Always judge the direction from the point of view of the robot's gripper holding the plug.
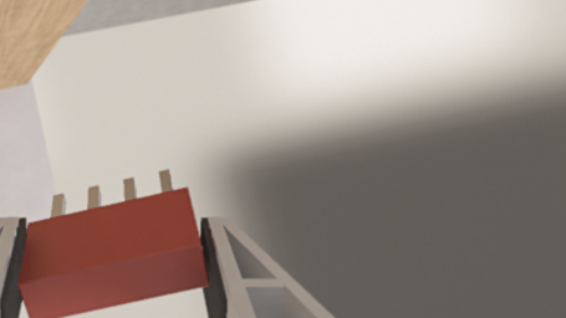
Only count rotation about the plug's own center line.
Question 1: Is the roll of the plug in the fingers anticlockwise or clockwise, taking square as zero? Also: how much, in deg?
14° anticlockwise
